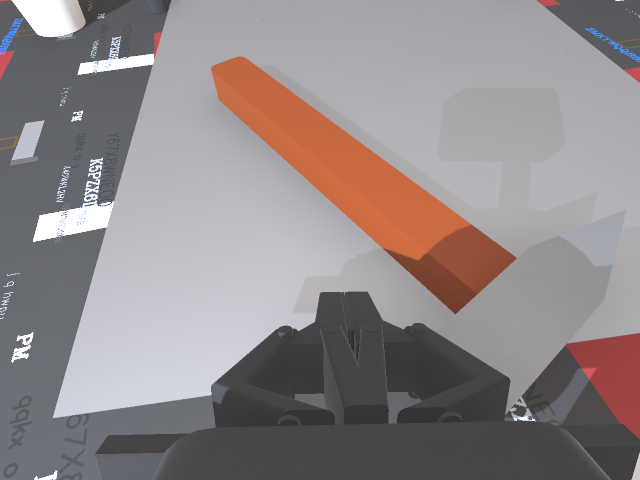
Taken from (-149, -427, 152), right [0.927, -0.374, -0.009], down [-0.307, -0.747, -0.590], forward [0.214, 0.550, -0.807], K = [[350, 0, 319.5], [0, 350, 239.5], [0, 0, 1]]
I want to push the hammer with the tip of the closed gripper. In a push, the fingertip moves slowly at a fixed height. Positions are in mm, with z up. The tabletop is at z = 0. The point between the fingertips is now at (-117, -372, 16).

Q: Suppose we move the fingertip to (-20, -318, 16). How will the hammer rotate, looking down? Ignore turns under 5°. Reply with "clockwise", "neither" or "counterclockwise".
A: clockwise
